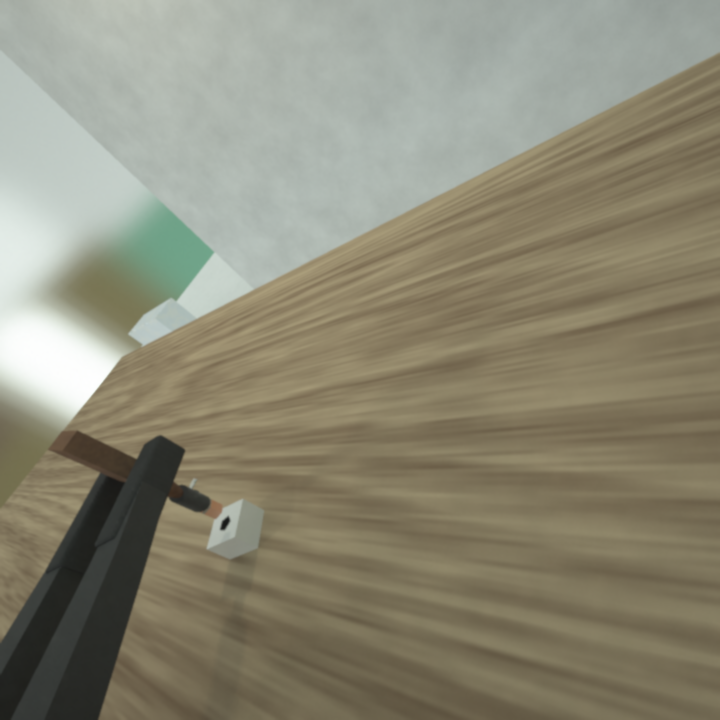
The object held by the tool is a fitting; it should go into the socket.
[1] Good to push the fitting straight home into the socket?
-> No. Twist the fitting 25° counterclockwise, as seen from its back end. Move the fitting 0.26 cm down in the image and 0.18 cm away from the camera. Then slide it straight in.

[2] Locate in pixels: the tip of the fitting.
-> (218, 511)

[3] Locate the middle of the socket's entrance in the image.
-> (225, 523)

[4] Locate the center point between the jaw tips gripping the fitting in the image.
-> (142, 461)

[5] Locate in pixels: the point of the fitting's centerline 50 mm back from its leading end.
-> (98, 457)

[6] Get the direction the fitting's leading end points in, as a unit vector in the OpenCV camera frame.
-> [0.59, 0.58, 0.56]

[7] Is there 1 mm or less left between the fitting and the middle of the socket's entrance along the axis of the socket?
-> No

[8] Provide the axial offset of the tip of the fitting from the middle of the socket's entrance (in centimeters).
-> 0.65 cm

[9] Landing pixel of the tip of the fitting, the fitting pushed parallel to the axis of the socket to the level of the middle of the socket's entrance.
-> (230, 518)

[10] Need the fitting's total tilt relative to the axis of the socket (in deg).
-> 2°
